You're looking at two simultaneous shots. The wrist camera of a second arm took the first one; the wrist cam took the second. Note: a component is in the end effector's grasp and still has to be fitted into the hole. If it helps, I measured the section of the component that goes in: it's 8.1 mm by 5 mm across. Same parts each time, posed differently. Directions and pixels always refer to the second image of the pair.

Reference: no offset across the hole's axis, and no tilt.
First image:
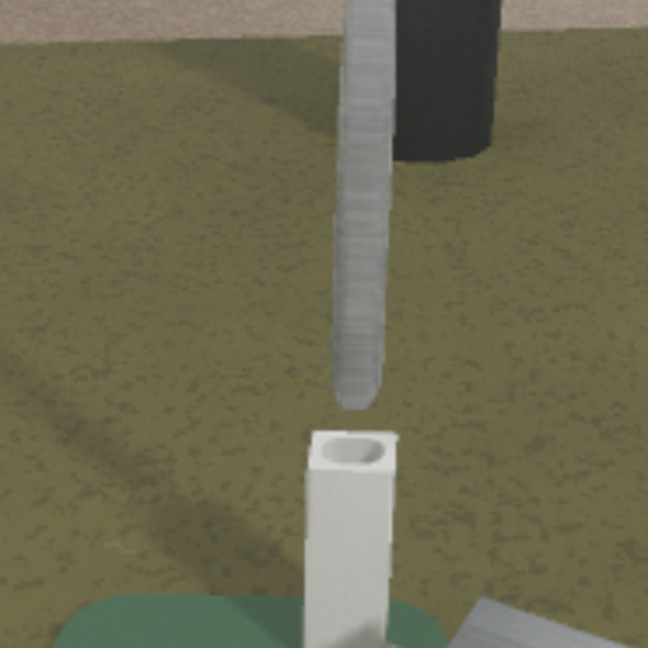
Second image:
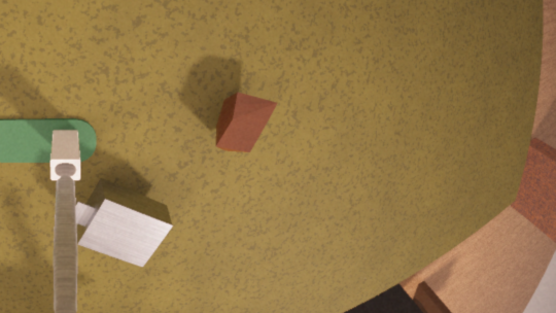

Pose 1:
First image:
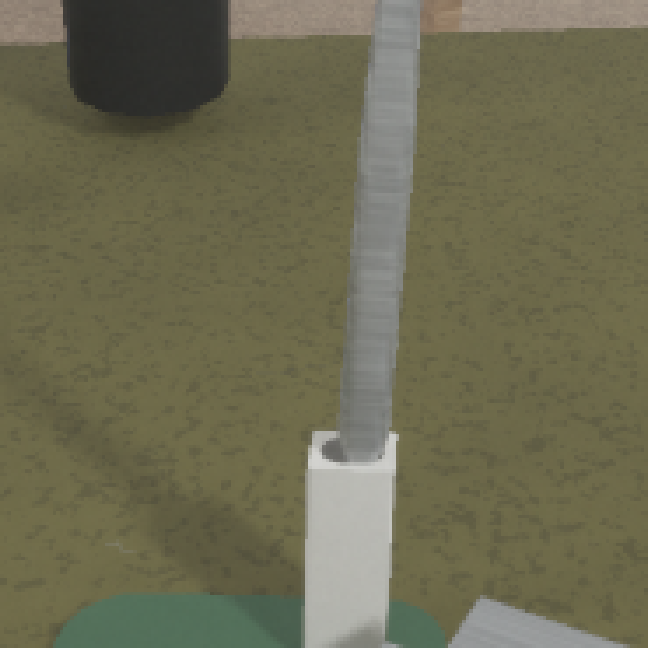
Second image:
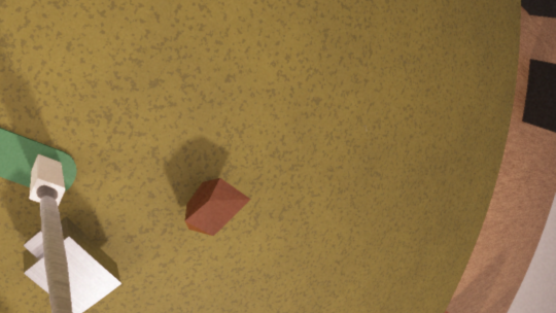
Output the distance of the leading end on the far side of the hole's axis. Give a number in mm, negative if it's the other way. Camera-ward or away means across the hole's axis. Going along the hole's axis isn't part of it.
2.7
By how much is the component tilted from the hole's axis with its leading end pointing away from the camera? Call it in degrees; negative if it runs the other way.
-1
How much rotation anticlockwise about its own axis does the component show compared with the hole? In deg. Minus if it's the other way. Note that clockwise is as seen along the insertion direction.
0

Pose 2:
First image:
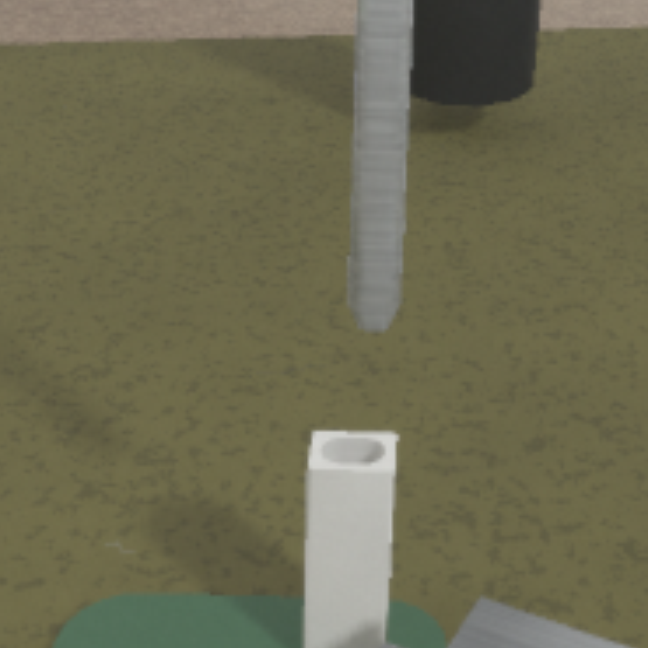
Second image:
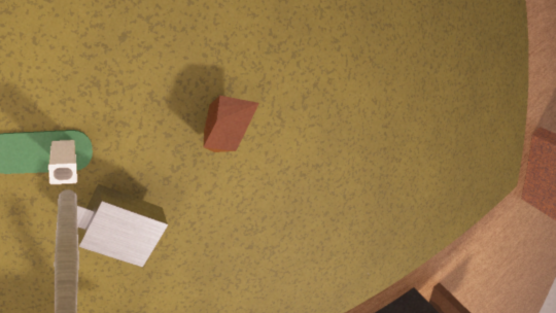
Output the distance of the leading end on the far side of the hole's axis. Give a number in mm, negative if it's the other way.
-0.2
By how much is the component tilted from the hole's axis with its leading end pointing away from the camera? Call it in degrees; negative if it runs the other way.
1
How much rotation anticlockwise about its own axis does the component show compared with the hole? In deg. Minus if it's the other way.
0

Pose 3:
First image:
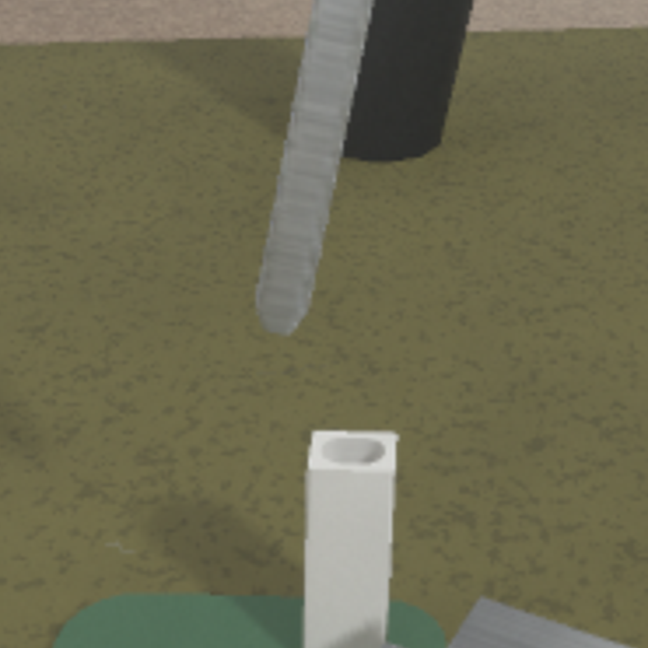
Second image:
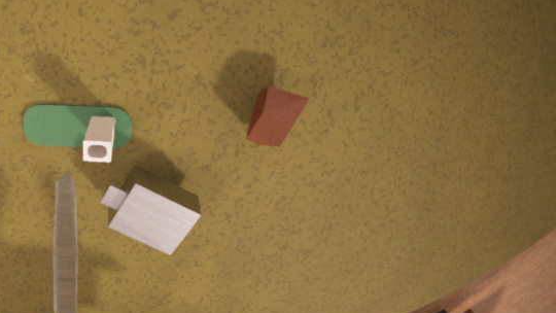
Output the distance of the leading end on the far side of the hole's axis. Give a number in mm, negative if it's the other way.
6.4
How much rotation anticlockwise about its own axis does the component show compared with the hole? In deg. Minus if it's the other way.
-1

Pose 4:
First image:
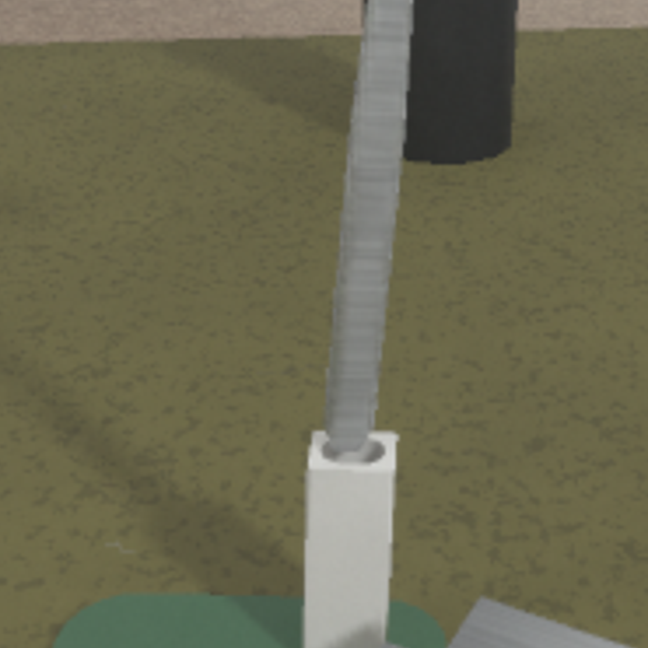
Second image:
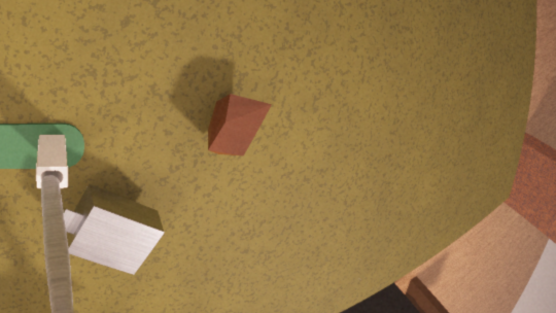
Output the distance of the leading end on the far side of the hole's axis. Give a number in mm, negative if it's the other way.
0.0
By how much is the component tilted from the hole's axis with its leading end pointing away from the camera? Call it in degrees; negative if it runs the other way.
0
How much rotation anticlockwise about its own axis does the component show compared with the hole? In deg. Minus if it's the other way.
8
